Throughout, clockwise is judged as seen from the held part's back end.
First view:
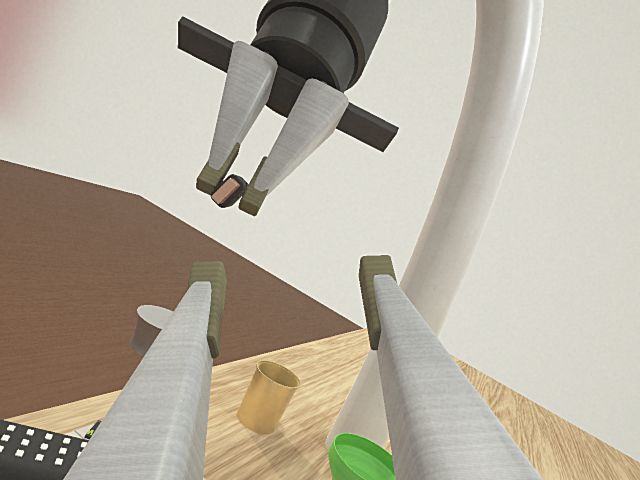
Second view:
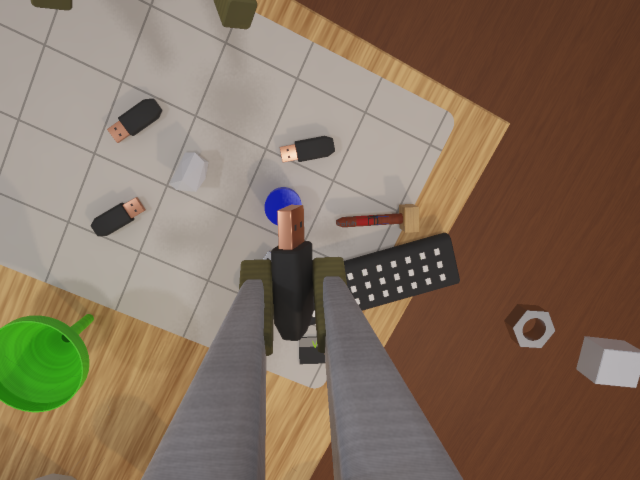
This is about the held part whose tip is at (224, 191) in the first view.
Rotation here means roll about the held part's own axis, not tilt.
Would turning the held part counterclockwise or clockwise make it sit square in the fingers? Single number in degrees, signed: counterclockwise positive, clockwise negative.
-20
